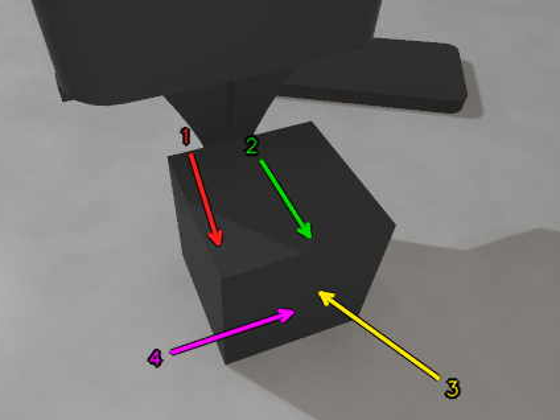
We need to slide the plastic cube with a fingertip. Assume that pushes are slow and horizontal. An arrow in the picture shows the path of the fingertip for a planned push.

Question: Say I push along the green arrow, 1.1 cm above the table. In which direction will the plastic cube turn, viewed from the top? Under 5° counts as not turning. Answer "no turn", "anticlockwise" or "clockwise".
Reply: clockwise
